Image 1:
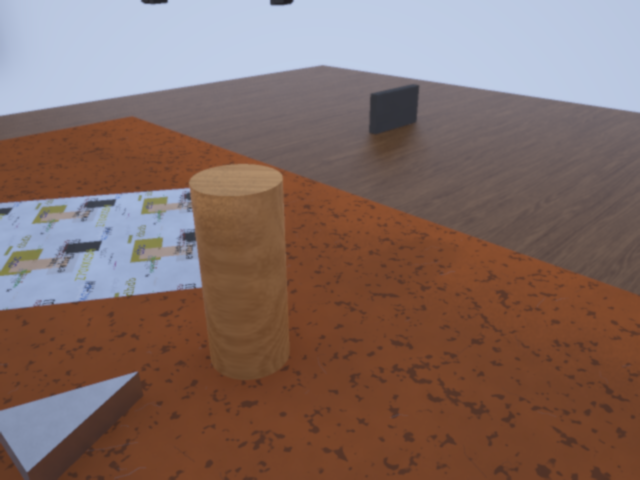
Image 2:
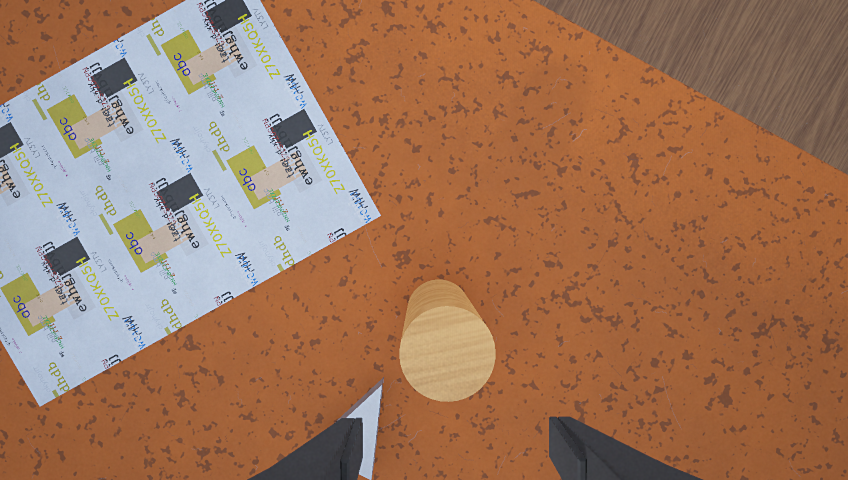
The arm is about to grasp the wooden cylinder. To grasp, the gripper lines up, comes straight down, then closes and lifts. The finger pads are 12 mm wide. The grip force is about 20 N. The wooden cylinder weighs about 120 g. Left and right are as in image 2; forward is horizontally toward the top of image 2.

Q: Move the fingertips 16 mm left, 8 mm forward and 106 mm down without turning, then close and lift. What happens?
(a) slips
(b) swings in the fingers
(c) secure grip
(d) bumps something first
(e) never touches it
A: d
